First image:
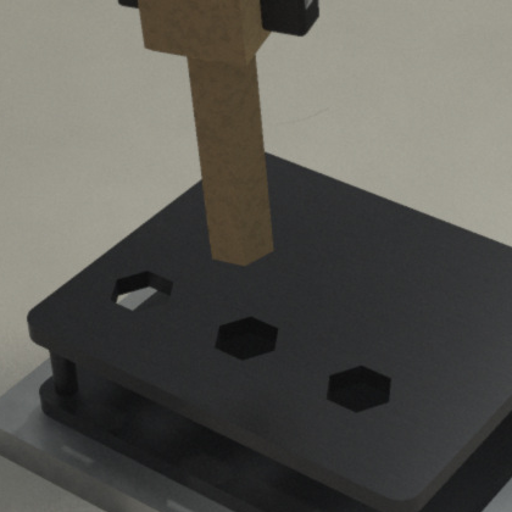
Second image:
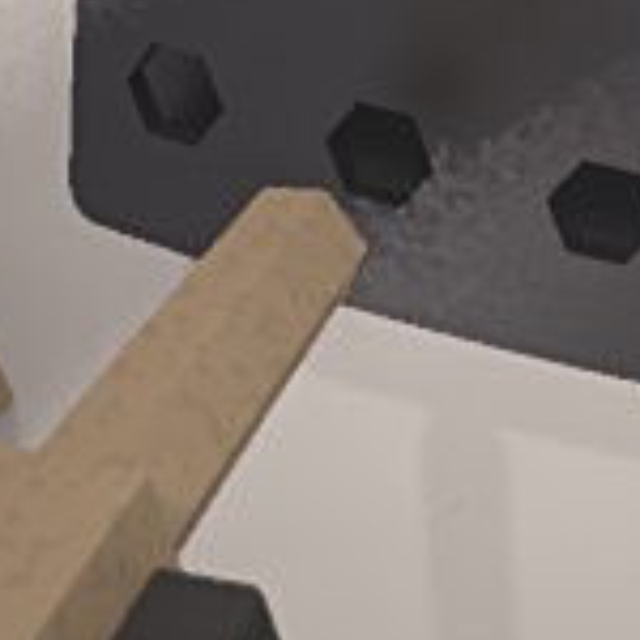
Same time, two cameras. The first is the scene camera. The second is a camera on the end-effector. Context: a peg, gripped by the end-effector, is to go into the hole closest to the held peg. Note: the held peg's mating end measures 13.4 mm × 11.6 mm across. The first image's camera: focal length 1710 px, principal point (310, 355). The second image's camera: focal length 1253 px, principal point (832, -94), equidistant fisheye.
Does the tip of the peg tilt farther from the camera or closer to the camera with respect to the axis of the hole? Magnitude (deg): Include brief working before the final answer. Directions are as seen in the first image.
If it were straight, the peg would be seen about 53° from end-on
It's seen about 51° from end-on
Its rear end leans 53 - 51 = 2° closer to the camera, so its tip points farther from the camera
Final answer: 2 deg farther
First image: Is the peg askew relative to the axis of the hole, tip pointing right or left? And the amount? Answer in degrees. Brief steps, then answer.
Tip at (241, 243)
50 mm back along its center line: (216, 15)
If it were straight, that would be at (227, 8)
The difference has a component of 10.9 px left
At about 5.87 px/mm, that's 10.9 / 5.87 = 1.9 mm
Its rear end leans asin(1.9 / 50) = 2° that way, so its tip points right
Final answer: 2 deg right
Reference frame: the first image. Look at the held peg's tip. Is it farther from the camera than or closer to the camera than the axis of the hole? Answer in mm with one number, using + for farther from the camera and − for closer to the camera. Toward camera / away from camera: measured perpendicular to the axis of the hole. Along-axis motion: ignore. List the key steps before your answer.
The first image: tip at (241, 243), hole at (246, 338)
The second image: tip at (305, 241), hole at (378, 155)
Let g be the gap along the axis, d the offset away from the first image's camera, and s the offset to the right in the first image
s ≈ 0.0 mm
In the first image it looks 18.0 mm out along the axis: 0.77 g + 0.64 d = 18.0
In the second image it looks 0.0 mm across the axis (right is positive): -0.93 d + 0.36 s = 0.0
Solving: g = 23.4 mm, d = 0.0 mm
Final answer: 0.0
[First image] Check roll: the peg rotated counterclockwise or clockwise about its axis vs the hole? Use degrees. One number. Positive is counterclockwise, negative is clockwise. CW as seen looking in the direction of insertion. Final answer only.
+14
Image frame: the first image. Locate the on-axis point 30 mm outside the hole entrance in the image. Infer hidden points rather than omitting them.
(239, 215)
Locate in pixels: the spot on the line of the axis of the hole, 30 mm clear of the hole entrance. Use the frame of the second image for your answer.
(280, 271)
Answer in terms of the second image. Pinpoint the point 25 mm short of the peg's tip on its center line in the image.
(199, 382)
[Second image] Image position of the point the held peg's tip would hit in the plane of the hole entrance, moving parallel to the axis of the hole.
(378, 155)
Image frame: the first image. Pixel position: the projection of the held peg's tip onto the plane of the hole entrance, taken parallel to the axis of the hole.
(246, 338)
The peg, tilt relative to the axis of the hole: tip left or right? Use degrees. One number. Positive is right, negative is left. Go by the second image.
+1
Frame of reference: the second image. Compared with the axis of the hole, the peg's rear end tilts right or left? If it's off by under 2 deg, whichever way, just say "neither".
neither
